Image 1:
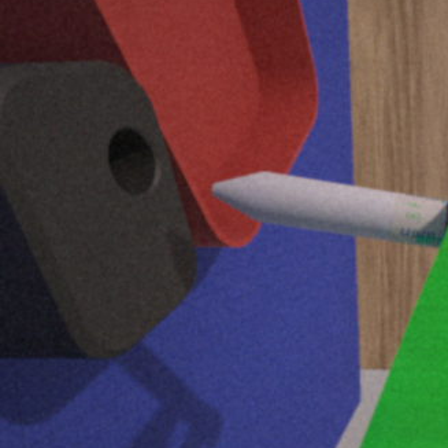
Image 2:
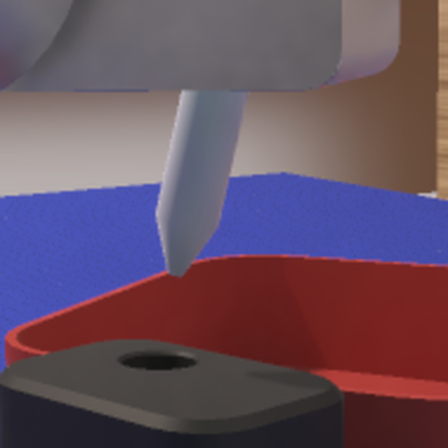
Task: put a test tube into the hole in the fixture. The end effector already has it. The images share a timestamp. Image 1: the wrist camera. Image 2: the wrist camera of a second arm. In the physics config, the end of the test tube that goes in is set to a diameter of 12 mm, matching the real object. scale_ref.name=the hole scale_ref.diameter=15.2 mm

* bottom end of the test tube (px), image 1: (214, 189)
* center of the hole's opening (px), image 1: (136, 162)
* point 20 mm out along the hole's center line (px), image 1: (218, 161)
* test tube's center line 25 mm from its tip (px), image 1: (321, 206)
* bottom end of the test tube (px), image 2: (175, 273)
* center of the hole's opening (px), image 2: (159, 359)
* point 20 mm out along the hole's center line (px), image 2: (157, 260)
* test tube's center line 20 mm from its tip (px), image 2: (197, 174)
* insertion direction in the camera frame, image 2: [0.04, 0.99, 0.15]
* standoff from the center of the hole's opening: 18.3 mm
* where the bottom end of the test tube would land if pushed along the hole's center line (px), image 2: (176, 366)
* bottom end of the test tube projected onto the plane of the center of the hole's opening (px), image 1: (139, 190)

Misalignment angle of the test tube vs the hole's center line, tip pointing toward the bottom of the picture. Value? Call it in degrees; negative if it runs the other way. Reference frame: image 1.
-10

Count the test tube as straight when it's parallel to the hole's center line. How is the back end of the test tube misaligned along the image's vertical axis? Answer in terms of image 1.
Tilted down

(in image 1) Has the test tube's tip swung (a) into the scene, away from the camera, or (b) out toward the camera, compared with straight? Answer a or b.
b

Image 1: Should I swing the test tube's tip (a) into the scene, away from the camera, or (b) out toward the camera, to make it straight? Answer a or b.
a

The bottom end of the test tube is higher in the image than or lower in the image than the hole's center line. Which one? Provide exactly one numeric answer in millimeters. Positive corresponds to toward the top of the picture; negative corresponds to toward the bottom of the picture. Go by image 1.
-6.5

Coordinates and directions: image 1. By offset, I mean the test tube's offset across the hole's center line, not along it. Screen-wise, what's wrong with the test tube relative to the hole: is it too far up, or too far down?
It's too far down on the screen.

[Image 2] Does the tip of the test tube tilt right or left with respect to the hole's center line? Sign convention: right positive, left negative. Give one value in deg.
-13

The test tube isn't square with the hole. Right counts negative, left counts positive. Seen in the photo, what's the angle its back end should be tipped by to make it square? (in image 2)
13°

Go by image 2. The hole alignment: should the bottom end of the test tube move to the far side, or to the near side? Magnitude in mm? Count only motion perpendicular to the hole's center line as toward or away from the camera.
far side, 5.6 mm
